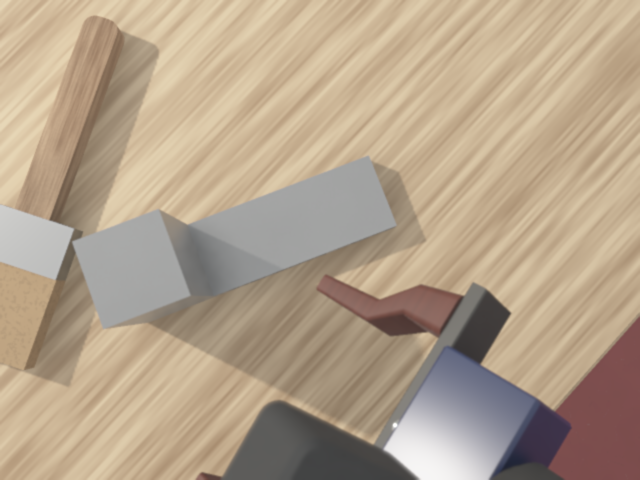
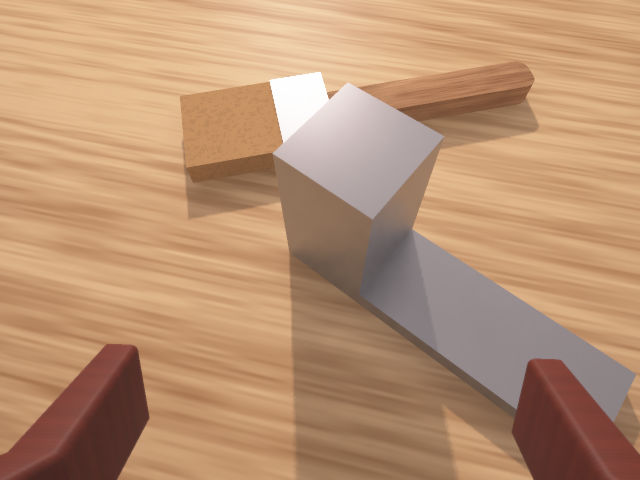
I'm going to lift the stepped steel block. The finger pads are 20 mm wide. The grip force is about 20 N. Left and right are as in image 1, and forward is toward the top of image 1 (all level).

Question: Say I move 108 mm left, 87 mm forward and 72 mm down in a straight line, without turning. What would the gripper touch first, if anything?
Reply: The stepped steel block
